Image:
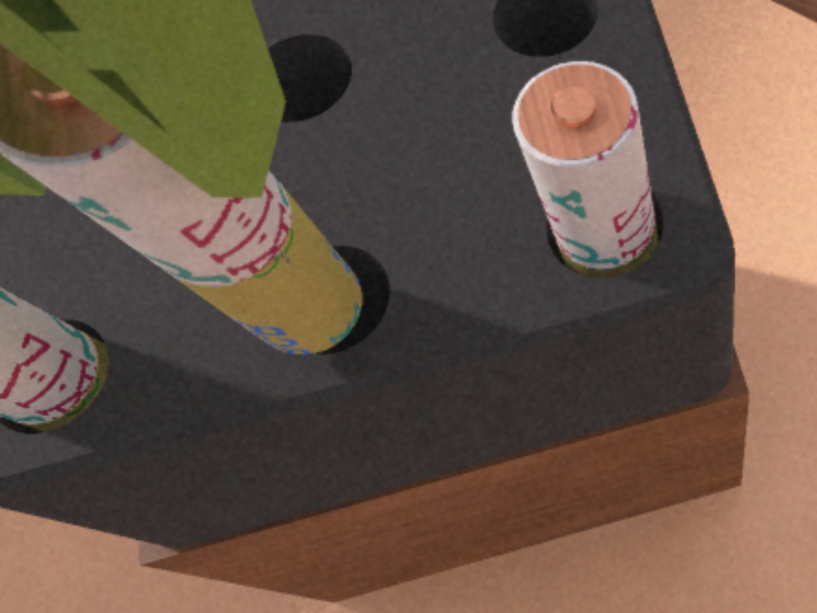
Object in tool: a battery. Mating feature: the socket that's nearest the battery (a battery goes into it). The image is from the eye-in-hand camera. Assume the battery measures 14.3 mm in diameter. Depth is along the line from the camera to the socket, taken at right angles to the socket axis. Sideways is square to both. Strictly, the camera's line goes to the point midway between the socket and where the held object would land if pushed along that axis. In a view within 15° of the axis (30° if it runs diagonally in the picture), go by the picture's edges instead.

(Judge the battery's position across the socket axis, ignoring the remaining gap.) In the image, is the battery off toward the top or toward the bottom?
Bottom
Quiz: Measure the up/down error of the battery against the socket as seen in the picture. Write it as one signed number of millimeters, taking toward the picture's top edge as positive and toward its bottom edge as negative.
-2.5 mm
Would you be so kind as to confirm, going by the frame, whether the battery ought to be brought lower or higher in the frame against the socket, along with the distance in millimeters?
Higher, 2.5 mm
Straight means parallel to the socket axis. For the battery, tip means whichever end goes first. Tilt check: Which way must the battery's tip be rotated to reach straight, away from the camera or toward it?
The tip must be rotated 8.8° toward the camera.
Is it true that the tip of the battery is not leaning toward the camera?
Yes
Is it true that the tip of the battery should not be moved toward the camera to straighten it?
No
